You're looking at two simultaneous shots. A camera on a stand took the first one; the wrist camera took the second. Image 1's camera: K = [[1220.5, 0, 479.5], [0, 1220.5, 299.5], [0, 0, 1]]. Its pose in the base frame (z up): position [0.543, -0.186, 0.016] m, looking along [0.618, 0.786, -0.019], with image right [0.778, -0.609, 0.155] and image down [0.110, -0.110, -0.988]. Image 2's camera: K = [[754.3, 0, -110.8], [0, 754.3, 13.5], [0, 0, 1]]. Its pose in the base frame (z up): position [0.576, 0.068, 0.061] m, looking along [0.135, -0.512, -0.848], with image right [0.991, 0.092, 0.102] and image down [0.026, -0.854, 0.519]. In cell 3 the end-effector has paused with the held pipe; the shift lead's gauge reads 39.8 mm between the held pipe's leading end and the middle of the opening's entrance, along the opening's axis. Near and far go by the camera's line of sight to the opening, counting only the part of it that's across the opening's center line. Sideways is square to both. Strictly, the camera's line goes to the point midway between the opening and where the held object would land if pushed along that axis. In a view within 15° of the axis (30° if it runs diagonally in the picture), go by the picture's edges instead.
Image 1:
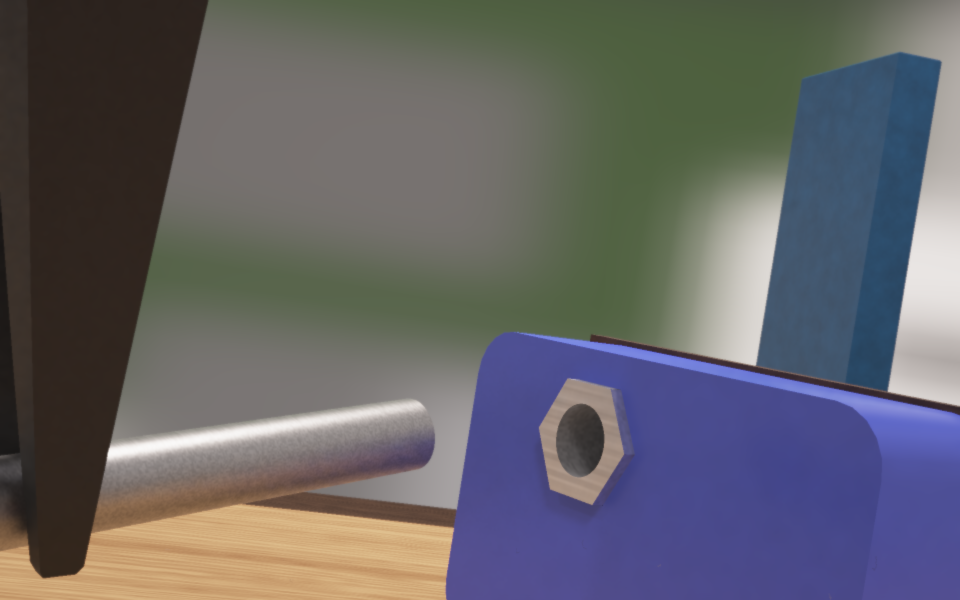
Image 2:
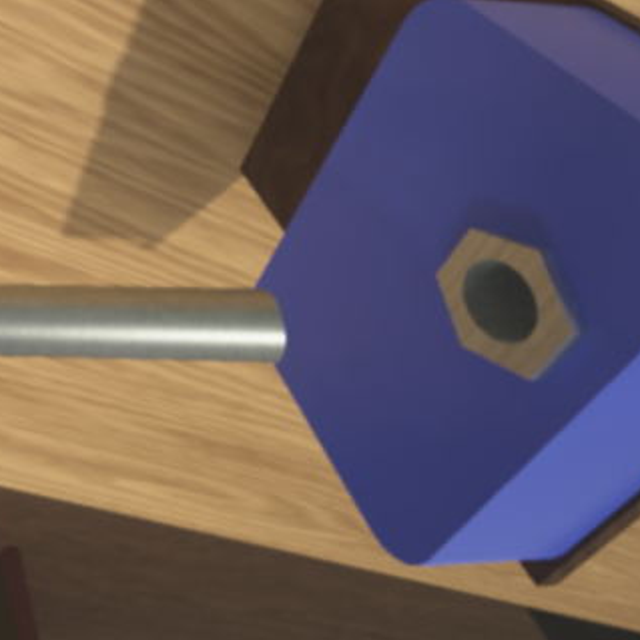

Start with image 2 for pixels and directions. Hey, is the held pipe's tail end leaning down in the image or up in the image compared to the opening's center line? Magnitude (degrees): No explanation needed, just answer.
Up, 1°
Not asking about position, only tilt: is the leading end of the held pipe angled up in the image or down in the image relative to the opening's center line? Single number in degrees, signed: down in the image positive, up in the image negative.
1
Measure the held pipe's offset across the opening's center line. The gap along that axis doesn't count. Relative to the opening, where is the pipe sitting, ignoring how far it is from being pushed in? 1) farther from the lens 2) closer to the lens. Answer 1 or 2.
1
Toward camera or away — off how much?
4.5 mm away from the camera.
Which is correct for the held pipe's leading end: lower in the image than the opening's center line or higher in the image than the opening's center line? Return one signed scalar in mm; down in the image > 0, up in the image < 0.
3.7
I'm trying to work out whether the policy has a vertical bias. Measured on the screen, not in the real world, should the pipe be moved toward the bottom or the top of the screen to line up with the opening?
Top
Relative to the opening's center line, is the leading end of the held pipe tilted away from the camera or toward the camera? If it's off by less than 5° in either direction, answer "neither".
Toward
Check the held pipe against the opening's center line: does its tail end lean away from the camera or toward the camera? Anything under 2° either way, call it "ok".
Away
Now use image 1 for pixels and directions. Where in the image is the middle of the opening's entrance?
(579, 440)
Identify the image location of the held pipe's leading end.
(410, 434)
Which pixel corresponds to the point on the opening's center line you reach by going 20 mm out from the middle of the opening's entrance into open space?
(490, 434)
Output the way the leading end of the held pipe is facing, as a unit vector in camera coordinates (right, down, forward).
[0.71, -0.05, 0.70]
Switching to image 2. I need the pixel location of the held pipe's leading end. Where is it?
(268, 325)
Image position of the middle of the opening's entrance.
(498, 300)
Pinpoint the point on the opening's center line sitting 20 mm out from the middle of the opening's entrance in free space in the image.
(392, 300)
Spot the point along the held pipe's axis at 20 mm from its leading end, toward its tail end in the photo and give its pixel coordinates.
(142, 322)
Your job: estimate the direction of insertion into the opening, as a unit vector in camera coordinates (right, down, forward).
[0.99, 0.06, 0.16]
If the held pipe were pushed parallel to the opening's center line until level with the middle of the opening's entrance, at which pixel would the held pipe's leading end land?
(480, 324)
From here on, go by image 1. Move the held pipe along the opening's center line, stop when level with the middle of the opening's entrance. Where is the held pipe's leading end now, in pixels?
(601, 445)
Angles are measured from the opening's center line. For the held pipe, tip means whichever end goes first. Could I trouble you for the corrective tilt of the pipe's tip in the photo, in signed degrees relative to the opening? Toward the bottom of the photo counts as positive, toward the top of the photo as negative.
+10°
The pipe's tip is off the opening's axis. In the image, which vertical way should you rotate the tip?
Down
